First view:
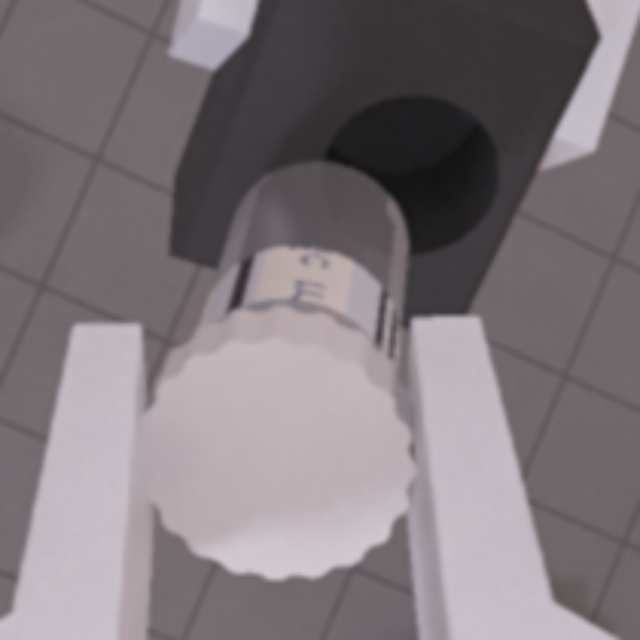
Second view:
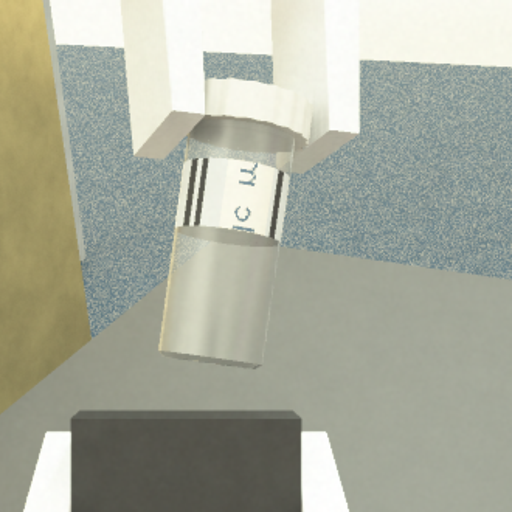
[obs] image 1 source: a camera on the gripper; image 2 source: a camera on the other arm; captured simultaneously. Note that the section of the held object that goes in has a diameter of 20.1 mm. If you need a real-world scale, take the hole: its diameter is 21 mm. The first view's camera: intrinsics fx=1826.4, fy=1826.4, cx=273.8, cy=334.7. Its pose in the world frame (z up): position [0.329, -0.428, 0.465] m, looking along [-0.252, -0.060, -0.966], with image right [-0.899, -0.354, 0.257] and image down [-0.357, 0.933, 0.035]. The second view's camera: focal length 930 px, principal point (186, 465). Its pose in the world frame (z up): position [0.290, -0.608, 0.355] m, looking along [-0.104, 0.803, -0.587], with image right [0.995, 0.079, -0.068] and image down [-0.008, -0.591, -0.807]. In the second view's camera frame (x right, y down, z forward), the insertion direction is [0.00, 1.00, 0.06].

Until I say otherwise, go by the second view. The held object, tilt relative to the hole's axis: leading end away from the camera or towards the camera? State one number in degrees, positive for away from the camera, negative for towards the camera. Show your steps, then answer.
Leading end at (209, 363)
30 mm back along its center line: (231, 204)
If it were straight, that would be at (209, 204)
The difference has a component of 1.7 px towards the camera
At about 1.19 px/mm, that's 1.7 / 1.19 = 1.4 mm
Its rear end leans asin(1.4 / 30) = 3° that way, so its leading end points away from the camera
=> 3
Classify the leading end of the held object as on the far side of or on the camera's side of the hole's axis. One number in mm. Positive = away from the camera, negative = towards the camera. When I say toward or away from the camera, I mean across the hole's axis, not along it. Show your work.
The second view: leading end at (209, 363), hole at (161, 410)
The first view: leading end at (319, 241), hole at (410, 177)
Let g be the gap along the axis, d the offset away from the second view's camera, and s the offset to the right in the second view
s ≈ 9.0 mm
In the second view it looks 9.2 mm out along the axis: 1.0 g = 9.2
In the first view it looks 5.5 mm out along the axis: 0.46 g + 0.77 d - 0.45 s = 5.5
Solving: g = 9.2 mm, d = 6.9 mm
=> 6.9
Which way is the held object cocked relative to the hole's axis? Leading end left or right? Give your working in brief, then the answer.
Leading end at (209, 363)
30 mm back along its center line: (231, 204)
If it were straight, that would be at (209, 204)
The difference has a component of 21.8 px right
At about 5.27 px/mm, that's 21.8 / 5.27 = 4.1 mm
Its rear end leans asin(4.1 / 30) = 8° that way, so its leading end points left
=> Left
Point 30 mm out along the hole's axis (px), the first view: (431, 311)
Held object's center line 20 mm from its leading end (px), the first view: (304, 319)
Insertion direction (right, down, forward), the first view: [-0.01, -0.53, 0.85]
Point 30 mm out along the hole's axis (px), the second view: (161, 247)
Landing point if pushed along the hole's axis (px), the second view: (209, 410)
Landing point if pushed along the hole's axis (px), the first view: (317, 203)
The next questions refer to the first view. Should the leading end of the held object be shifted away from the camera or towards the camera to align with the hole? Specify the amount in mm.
2.0 mm towards
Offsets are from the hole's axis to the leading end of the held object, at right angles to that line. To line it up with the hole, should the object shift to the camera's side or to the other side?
the camera's side
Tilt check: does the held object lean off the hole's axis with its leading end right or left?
Right
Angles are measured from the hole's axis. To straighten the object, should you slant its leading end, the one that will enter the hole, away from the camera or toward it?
toward
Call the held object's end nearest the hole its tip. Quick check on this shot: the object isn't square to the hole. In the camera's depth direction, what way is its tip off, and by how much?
Away from the camera, 6°
